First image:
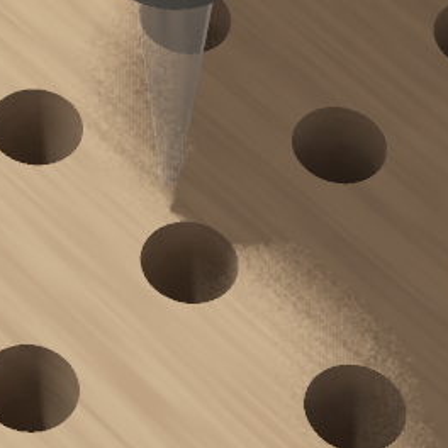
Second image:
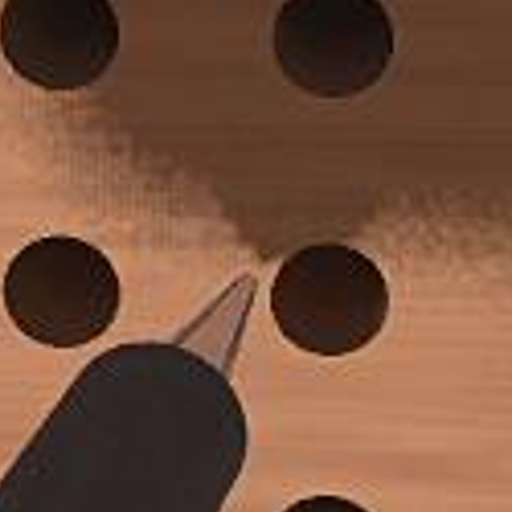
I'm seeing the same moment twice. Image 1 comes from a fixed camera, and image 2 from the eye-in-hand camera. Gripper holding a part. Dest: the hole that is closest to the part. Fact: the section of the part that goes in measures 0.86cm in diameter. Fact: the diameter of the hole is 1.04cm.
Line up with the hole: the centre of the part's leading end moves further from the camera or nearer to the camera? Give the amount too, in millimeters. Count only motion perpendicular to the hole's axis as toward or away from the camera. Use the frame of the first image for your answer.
Nearer, 6.4 mm

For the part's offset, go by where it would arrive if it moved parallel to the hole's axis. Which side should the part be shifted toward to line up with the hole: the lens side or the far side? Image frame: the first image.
the lens side

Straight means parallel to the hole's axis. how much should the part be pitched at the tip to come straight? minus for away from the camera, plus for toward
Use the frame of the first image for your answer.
-4°

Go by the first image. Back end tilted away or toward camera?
away

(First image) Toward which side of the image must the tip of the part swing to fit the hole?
Left

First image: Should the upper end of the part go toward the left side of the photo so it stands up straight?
No
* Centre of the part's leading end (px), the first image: (169, 181)
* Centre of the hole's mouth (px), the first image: (189, 262)
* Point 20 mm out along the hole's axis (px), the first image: (212, 151)
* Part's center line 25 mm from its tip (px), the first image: (173, 17)
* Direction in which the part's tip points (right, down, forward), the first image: [0.07, 0.68, 0.73]
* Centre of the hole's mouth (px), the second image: (329, 300)
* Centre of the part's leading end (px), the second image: (248, 282)
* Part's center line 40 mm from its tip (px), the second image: (132, 465)
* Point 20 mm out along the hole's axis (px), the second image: (315, 385)
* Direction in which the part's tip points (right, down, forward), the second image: [0.18, -0.23, 0.96]
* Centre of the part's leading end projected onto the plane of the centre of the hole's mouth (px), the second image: (252, 264)
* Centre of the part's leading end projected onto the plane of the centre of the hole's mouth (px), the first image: (164, 206)

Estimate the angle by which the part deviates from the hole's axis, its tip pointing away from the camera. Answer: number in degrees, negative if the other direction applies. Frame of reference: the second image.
-1
